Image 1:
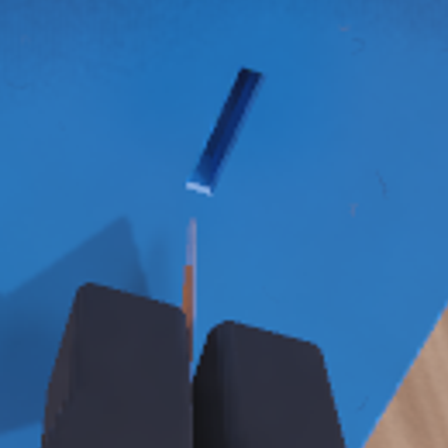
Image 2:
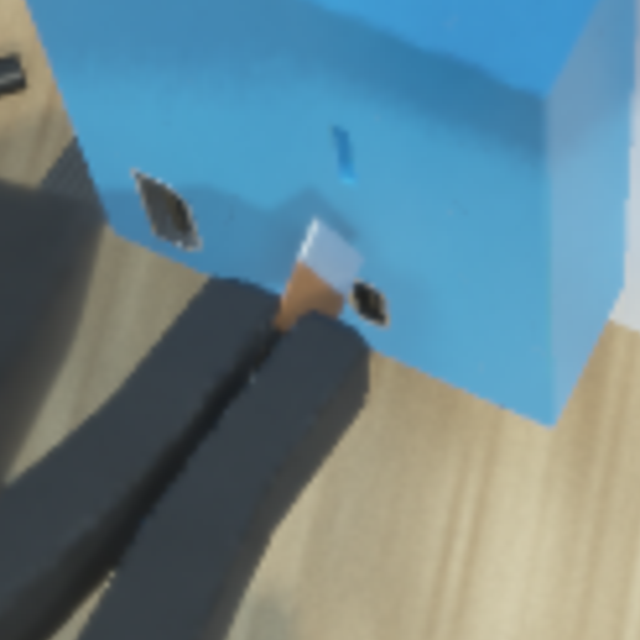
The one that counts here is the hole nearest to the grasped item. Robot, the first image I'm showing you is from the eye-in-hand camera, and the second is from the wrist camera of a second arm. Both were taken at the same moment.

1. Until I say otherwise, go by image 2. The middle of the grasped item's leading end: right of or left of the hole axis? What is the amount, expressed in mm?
3.3 mm right

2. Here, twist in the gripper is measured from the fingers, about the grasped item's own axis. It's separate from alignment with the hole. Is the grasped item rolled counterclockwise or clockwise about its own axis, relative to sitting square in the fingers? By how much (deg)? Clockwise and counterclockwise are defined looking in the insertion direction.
15° counterclockwise

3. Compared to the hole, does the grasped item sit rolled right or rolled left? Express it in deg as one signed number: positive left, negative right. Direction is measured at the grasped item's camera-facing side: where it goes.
19

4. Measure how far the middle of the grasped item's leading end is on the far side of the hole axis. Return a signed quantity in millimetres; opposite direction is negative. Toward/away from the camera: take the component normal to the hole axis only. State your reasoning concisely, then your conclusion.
Image 2: tip at [340, 238], hole at [342, 155]
Image 1: tip at [193, 263], hole at [224, 132]
Let g be the gap along the axis, d the offset away from image 2's camera, and s the offset to the right in image 2
s ≈ 3.3 mm
In image 2 it looks 6.4 mm out along the axis: 0.93 g + 0.37 d = 6.4
In image 1 it looks -1.1 mm across the axis (right is positive): -0.52 d + 0.85 s = -1.1
Solving: g = 3.9 mm, d = 7.5 mm
Final answer: 7.5

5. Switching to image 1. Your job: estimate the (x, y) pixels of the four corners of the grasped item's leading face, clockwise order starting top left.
[189, 217], [196, 218], [196, 306], [190, 305]

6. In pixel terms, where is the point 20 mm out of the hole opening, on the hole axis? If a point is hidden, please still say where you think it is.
[202, 334]

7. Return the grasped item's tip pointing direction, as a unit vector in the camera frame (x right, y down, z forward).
[0.08, -0.73, 0.68]

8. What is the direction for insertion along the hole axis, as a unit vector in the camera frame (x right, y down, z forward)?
[0.10, -0.60, 0.79]

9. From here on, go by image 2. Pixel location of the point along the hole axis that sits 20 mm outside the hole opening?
[231, 352]

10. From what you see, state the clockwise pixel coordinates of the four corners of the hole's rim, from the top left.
[330, 125], [345, 131], [354, 184], [340, 178]

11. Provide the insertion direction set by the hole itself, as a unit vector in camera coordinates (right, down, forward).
[0.43, -0.81, 0.40]

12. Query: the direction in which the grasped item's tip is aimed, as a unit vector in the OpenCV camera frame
[0.36, -0.89, 0.27]

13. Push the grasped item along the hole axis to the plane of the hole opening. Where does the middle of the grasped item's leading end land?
[360, 202]

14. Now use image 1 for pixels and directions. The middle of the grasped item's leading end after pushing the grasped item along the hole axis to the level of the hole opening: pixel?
[197, 227]

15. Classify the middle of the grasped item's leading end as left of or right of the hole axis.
Left

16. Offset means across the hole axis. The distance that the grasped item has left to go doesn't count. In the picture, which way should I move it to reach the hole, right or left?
right
